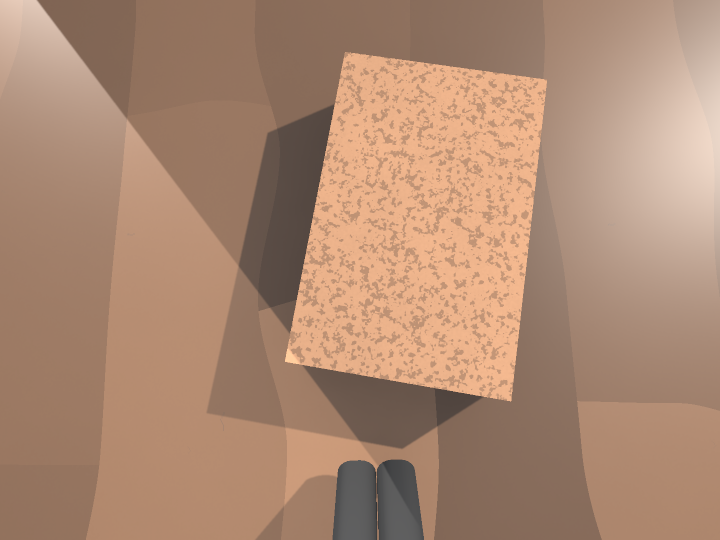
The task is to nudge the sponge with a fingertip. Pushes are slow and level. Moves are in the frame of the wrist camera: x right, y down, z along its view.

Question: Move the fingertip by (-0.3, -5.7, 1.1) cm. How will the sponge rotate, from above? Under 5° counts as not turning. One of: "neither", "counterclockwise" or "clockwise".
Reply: clockwise
